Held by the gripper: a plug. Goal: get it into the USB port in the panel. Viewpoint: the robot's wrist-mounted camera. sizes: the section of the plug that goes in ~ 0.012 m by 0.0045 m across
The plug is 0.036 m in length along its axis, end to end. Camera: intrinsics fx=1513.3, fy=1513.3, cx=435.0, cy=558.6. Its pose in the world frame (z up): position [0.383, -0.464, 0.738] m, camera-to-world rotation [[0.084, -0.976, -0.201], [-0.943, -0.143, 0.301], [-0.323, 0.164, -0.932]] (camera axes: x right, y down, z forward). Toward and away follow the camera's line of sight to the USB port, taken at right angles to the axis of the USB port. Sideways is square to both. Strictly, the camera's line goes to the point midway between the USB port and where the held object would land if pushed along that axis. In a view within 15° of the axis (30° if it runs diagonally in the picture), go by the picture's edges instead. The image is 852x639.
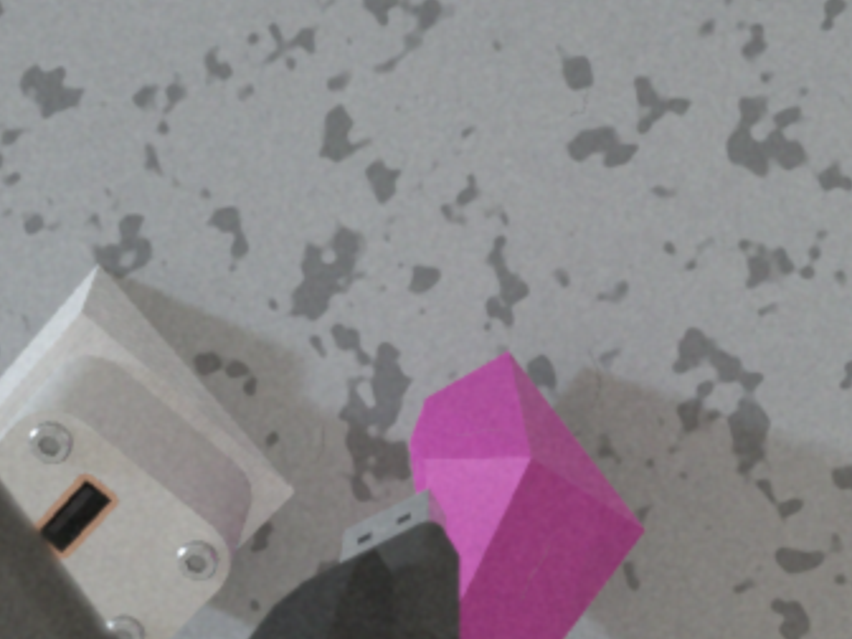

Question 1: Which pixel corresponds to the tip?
(395, 523)
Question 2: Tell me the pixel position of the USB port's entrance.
(74, 516)
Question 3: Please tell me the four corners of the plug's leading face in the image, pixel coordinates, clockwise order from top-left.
(343, 529), (429, 486), (447, 516), (362, 558)
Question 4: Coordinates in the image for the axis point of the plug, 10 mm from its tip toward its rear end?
(392, 559)
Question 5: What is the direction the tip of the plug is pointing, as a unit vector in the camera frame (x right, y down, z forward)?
[0.02, -0.45, 0.89]
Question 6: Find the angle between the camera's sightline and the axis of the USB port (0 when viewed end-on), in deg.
29 degrees
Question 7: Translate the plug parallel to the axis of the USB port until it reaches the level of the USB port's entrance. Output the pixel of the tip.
(408, 421)
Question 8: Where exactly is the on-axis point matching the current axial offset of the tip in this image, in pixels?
(10, 628)
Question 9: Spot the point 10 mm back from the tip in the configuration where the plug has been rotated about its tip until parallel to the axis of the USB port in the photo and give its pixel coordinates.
(390, 560)
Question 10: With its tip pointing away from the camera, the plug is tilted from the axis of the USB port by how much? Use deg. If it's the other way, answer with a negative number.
1
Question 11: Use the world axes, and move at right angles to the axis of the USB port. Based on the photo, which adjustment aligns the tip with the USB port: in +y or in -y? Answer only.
+y
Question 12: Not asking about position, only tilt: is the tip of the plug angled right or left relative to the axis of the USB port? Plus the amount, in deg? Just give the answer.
left, 1 degree
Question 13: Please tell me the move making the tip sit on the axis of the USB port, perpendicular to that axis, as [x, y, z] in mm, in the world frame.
[-18.8, 47.2, 10.2]
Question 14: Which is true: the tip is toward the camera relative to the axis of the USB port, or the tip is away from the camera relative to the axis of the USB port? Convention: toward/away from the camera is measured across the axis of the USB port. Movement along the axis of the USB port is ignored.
toward
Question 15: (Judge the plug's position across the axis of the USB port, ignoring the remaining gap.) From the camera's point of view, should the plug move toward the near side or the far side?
Toward the far side.
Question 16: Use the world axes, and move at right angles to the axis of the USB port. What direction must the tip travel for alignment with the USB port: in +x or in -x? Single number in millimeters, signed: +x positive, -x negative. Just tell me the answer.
-18.8
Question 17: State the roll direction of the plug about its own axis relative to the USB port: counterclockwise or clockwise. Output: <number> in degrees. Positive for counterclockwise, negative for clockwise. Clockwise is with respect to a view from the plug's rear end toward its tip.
-18
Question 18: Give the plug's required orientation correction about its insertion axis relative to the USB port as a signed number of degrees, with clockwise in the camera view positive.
-18°
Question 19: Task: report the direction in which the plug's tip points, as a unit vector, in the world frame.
[0.26, 0.32, -0.91]
